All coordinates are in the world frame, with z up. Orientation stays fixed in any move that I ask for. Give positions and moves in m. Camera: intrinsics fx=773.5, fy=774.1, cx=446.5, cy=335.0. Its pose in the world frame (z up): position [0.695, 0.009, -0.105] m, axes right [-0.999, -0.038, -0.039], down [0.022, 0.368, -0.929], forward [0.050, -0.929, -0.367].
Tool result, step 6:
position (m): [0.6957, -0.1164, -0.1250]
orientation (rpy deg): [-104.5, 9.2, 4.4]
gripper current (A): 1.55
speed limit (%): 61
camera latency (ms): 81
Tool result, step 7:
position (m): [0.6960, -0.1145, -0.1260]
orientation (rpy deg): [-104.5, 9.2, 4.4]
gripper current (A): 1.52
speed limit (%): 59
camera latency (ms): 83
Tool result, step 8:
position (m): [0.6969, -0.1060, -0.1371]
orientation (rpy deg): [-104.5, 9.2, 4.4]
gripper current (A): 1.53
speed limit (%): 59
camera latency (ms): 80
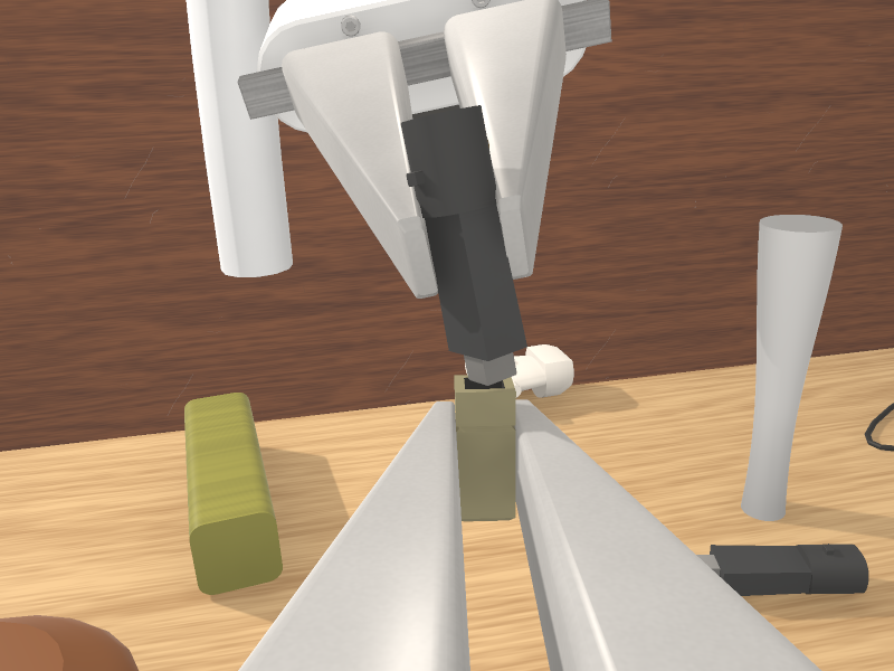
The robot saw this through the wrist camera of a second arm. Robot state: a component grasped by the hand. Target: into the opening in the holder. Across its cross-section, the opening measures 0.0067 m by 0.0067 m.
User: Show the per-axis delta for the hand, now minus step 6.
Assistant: [0.0012, 0.0104, -0.0121]
